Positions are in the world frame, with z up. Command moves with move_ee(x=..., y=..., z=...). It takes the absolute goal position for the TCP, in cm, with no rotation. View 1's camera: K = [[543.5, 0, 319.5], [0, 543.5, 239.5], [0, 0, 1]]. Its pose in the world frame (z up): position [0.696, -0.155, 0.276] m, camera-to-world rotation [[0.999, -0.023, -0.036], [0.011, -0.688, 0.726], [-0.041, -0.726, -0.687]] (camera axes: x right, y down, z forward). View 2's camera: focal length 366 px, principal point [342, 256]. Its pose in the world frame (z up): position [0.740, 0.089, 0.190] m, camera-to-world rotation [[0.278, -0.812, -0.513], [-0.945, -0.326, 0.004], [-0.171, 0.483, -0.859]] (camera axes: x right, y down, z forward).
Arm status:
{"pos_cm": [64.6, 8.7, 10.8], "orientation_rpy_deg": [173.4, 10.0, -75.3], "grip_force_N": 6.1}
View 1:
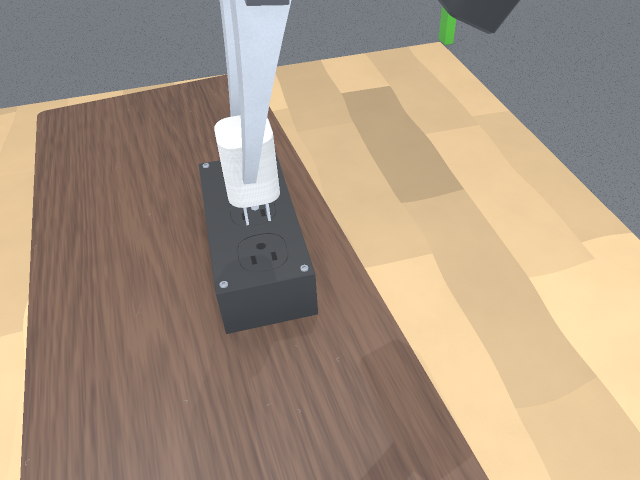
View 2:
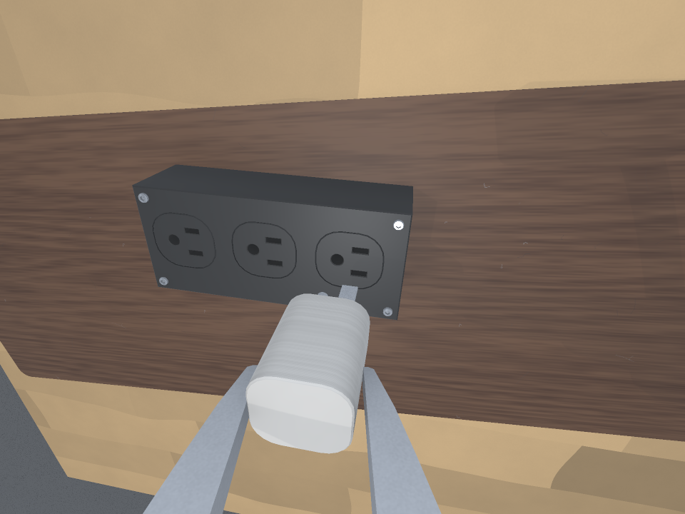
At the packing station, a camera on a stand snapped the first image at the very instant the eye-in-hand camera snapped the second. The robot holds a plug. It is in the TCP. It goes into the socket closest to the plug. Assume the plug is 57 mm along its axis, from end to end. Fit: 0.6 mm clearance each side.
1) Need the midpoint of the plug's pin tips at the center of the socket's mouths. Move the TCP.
move_ee(x=64.6, y=8.7, z=7.7)

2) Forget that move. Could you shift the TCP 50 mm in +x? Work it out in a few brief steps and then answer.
Now at [64.6, 8.7, 10.8]
Move by [5.0, 0.0, 0.0]
x: 64.6 + 5.0 = 69.6
y: 8.7 + 0.0 = 8.7
z: 10.8 + 0.0 = 10.8
Final answer: move_ee(x=69.6, y=8.7, z=10.8)
